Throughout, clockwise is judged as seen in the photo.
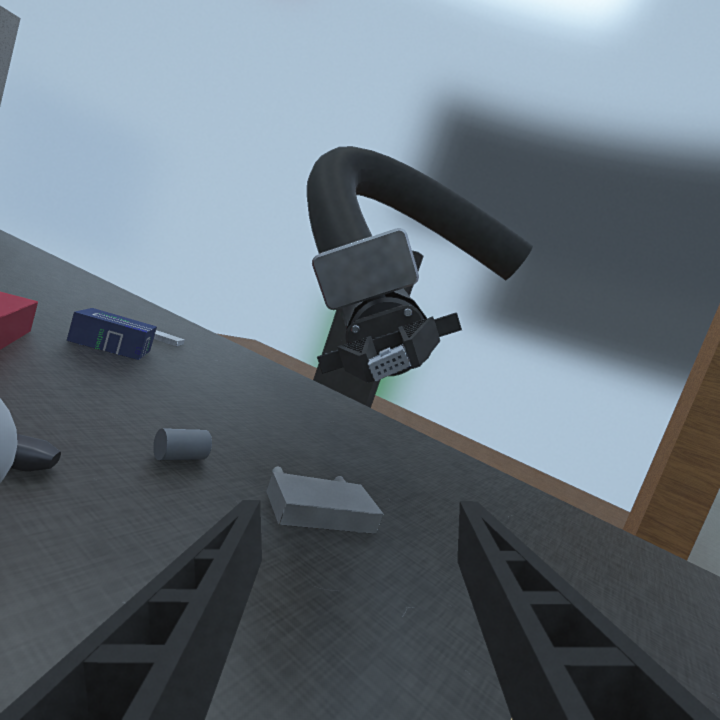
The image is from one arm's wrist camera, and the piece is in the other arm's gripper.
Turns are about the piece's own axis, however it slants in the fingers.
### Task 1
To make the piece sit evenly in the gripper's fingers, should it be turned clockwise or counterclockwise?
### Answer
Clockwise
